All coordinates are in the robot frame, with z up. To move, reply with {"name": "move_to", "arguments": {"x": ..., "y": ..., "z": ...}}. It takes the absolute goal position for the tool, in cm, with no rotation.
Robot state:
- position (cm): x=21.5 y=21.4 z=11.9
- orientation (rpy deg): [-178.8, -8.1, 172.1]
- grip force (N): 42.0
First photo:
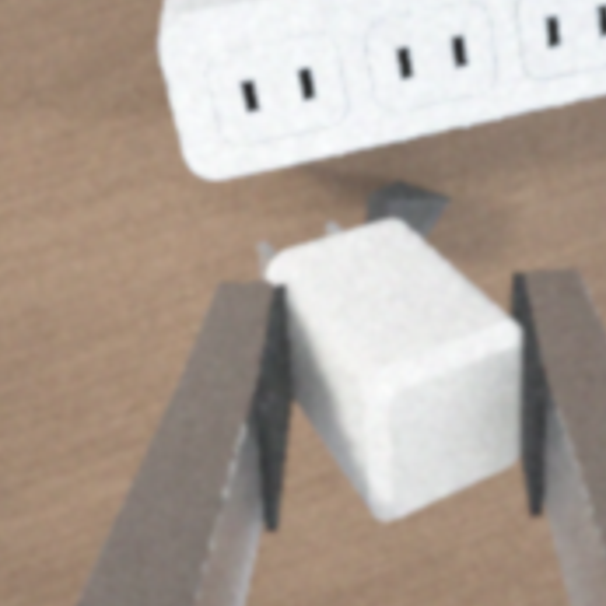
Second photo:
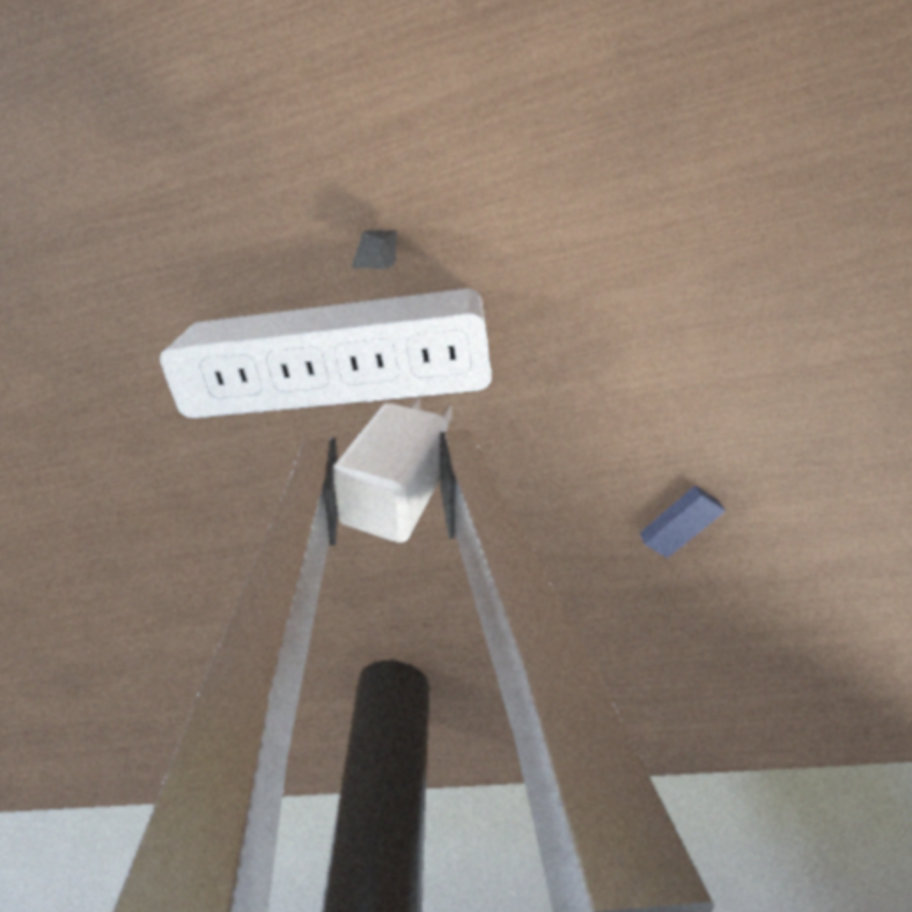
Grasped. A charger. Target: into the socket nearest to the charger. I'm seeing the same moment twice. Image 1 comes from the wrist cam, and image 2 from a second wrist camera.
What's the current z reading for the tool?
11.9

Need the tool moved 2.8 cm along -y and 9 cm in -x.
{"name": "move_to", "arguments": {"x": 12.5, "y": 18.6, "z": 11.9}}
